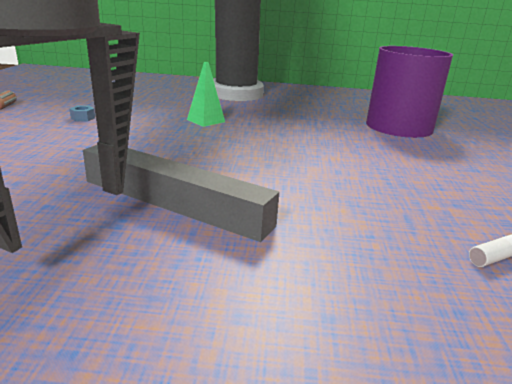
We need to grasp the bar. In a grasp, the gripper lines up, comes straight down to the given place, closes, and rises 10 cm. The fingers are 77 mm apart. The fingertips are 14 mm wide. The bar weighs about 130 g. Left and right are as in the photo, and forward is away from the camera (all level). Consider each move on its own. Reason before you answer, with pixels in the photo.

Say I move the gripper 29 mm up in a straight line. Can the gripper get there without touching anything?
Path of the gripper's tip: [67, 216] to [61, 176]
Height above the table: 25 mm to 53 mm
Nothing is in the way.
Answer: Yes

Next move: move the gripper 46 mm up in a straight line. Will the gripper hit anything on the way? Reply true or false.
Path of the gripper's tip: [67, 216] to [56, 149]
Height above the table: 25 mm to 71 mm
Nothing is in the way.
Answer: false

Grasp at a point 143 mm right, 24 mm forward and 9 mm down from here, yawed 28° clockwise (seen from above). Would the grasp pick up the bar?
Open fingertips: [237, 234] and [319, 206]
Their height above the table: 16 mm
Way in: clear.
The fingers overlap it by 15 mm from their tips.
They only catch its edge, so the first finger pushes it aside.
Answer: No

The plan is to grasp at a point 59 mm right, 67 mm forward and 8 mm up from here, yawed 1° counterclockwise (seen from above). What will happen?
Open fingertips: [144, 187] and [200, 153]
Their height above the table: 33 mm
Way in: clear.
Between the pads: nothing. They close 2 mm short of it.
Answer: The fingers miss it, and close on air.

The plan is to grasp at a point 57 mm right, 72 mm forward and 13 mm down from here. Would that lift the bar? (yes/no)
Open fingertips: [144, 209] and [200, 173]
Their height above the table: 12 mm
Way in: clear.
The fingers overlap it by 19 mm from their tips.
Width at the pads: 26 mm
Once gripped, the pads press on it head-on.
Weight: about 130 g
Center of mass: [174, 186], 1 mm horizontally from the middle of where it's gripped
The pads can hold that.
Answer: yes

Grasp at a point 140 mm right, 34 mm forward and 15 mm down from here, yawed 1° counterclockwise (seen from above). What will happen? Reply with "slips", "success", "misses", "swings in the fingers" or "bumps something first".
Open fingertips: [254, 245] and [293, 200]
Their height above the table: 9 mm
Way in: clear.
The fingers overlap it by 21 mm from their tips.
Width at the pads: 25 mm
Once gripped, the pads press on it head-on.
Weight: about 130 g
Center of mass: [174, 186], 88 mm horizontally from the middle of where it's gripped
The pads can hold that.
Answer: success

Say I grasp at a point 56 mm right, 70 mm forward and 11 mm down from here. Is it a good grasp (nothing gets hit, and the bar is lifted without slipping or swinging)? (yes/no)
Open fingertips: [141, 207] and [198, 171]
Their height above the table: 14 mm
Way in: clear.
The fingers overlap it by 17 mm from their tips.
Width at the pads: 26 mm
Once gripped, the pads press on it head-on.
Weight: about 130 g
Center of mass: [174, 186], 1 mm horizontally from the middle of where it's gripped
The pads can hold that.
Answer: yes

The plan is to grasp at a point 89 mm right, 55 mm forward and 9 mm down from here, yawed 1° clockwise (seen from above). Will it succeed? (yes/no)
Open fingertips: [182, 217] and [235, 179]
Their height above the table: 16 mm
Way in: clear.
The fingers overlap it by 15 mm from their tips.
Width at the pads: 26 mm
Once gripped, the pads press on it head-on.
Weight: about 130 g
Center of mass: [174, 186], 36 mm horizontally from the middle of where it's gripped
The pads can hold that.
Answer: yes
